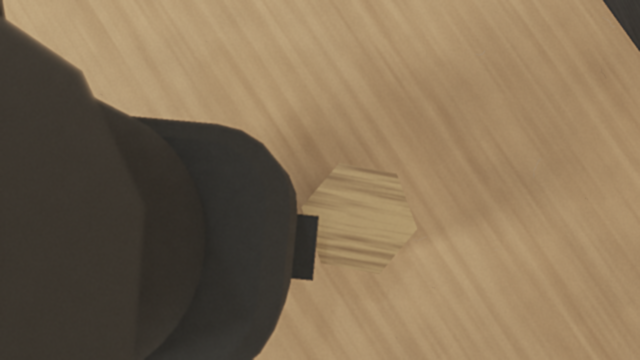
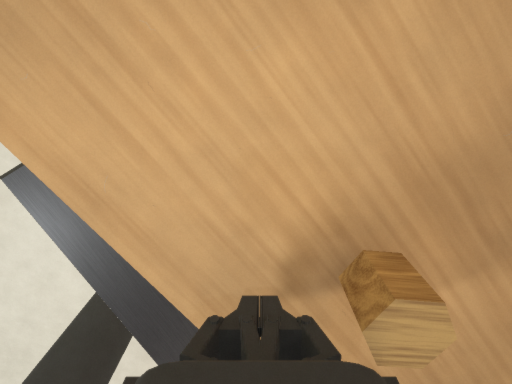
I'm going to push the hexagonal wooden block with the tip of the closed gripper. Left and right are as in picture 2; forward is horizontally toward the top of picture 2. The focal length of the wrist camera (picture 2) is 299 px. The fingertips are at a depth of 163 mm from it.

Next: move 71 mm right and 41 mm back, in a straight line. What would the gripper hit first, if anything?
The hexagonal wooden block

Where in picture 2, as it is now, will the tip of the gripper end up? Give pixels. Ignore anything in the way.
[381, 371]

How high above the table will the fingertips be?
16 mm
